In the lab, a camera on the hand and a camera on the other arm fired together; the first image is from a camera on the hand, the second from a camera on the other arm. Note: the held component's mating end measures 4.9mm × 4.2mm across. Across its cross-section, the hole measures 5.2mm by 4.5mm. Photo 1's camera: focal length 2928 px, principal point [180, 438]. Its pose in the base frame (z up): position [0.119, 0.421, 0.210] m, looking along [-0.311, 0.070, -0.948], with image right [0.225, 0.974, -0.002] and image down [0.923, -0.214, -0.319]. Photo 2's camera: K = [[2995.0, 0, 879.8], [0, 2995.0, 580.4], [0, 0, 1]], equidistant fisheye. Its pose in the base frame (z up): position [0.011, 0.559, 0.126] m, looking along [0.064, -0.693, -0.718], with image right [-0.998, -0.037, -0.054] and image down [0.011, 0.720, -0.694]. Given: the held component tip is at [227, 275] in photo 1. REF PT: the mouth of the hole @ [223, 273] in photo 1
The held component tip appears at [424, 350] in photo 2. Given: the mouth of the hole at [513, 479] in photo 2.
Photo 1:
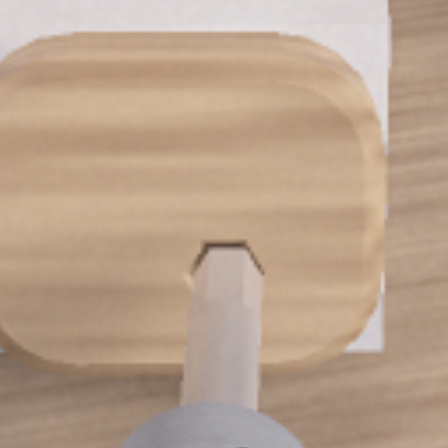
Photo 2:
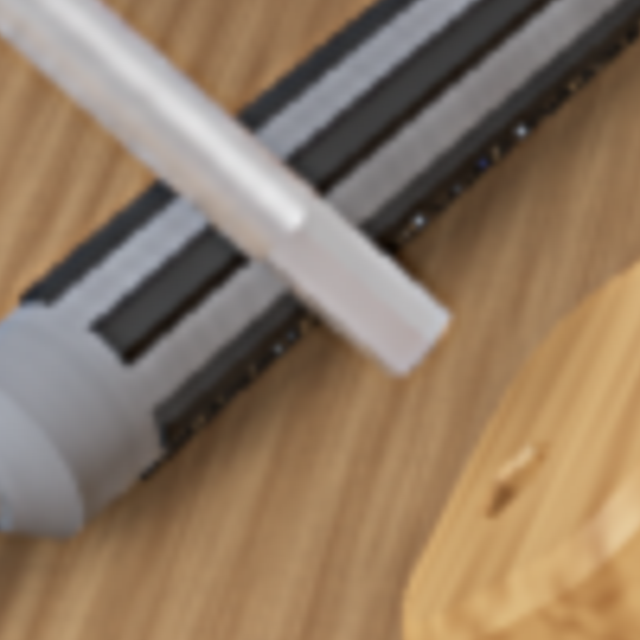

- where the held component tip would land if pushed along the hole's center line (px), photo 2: [546, 461]
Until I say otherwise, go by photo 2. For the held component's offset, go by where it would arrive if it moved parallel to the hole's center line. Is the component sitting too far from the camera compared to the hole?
No
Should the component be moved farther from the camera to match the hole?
Yes
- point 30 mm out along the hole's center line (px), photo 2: [113, 119]
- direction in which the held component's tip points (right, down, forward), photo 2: [0.70, 0.63, 0.34]
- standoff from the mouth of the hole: 9 mm
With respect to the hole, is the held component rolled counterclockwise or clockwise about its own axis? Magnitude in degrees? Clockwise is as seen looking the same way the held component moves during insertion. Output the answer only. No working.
0°
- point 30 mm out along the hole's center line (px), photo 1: [229, 427]
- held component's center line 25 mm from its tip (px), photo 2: [77, 41]
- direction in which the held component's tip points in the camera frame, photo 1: [0.04, -0.43, 0.90]
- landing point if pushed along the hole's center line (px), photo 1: [225, 233]
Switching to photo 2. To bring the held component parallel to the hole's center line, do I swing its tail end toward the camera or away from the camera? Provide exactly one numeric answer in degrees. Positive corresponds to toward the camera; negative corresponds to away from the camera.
+4
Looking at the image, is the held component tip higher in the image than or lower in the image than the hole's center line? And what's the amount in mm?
higher, 2 mm
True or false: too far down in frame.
False
